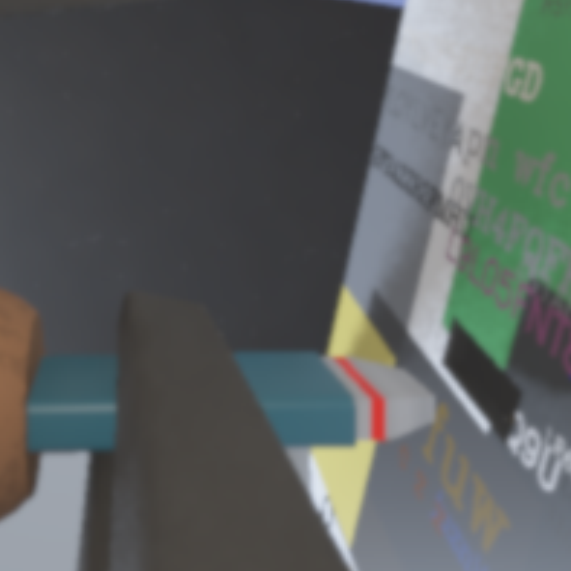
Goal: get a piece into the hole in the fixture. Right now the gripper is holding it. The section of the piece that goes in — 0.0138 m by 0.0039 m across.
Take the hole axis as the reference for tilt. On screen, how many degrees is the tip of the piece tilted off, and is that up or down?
8.1°, up
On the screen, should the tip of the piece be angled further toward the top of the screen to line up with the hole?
No
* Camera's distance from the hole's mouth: 9.8 cm
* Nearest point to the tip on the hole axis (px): [416, 367]
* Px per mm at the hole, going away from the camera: 4.8
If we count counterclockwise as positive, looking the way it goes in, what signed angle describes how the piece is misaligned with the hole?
12.4°
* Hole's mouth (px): [477, 375]
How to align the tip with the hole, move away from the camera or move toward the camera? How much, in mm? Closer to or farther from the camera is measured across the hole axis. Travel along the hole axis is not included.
0.7 mm away
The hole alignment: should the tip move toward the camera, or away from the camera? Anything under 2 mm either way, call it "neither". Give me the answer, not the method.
neither
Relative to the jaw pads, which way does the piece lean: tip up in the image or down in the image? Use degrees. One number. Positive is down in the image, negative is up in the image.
-13.4
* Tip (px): [418, 393]
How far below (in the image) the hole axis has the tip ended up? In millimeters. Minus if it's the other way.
+2.6
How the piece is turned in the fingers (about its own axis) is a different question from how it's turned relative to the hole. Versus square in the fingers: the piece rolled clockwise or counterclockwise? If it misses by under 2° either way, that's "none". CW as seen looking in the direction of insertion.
Counterclockwise
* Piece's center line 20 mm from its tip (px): [229, 396]
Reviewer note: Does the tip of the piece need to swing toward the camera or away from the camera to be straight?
The tip needs to swing 4.4° away from the camera.
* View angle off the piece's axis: 70.5°
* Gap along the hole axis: 6.8 mm
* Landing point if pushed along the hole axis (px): [481, 402]
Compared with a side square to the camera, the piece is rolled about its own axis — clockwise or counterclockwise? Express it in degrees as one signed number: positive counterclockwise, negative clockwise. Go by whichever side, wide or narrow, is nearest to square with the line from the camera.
-19.4
